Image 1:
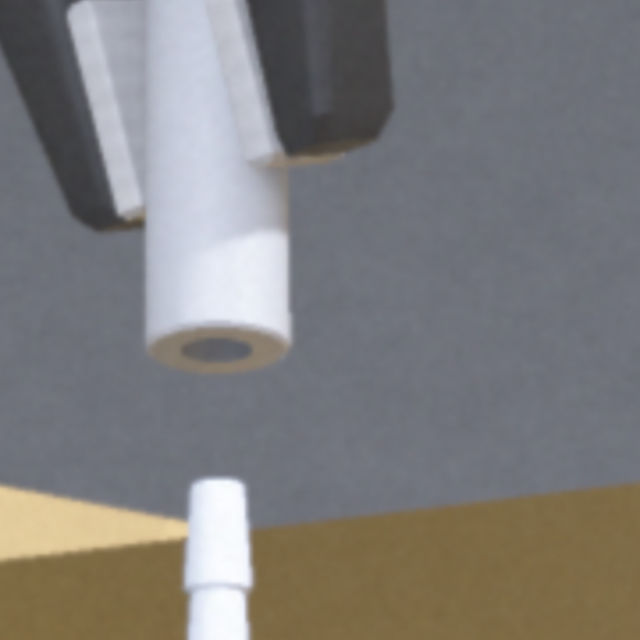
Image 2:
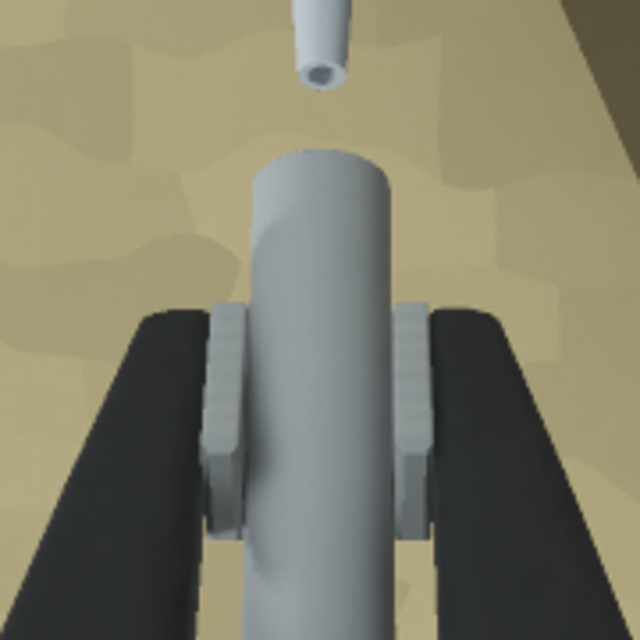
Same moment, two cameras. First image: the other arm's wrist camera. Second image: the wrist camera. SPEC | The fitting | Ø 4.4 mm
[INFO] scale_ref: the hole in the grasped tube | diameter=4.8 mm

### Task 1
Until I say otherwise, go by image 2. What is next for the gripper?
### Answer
It's lined up and straight, so push it straight on.
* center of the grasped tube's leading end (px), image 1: (217, 350)
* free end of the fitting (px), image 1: (217, 487)
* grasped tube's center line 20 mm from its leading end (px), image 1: (216, 67)
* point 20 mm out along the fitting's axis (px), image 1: (216, 197)
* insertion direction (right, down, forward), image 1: [0.00, 0.99, -0.17]
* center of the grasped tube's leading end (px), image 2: (321, 185)
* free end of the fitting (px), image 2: (322, 75)
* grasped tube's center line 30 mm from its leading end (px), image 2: (318, 587)
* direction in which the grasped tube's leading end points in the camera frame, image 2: [0.00, -0.88, 0.48]
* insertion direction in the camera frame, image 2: [0.00, -0.88, 0.48]
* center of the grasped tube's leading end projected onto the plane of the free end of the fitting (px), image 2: (322, 75)
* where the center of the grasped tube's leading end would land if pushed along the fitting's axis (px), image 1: (217, 487)
